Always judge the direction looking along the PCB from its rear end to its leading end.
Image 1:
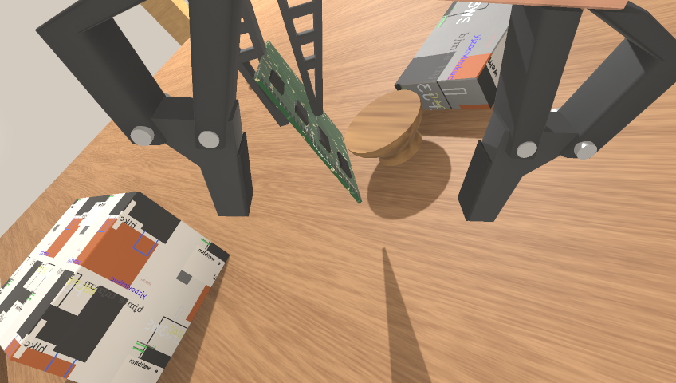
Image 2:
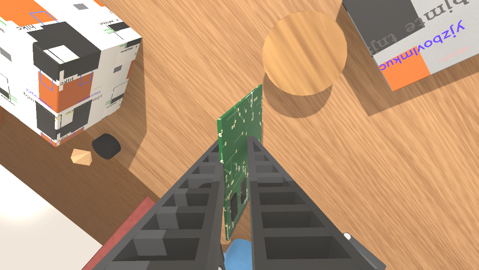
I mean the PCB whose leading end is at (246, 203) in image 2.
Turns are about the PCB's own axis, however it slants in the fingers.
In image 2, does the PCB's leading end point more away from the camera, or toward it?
Away
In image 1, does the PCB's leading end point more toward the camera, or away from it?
Toward
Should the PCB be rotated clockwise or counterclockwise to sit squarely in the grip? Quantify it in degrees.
21° counterclockwise
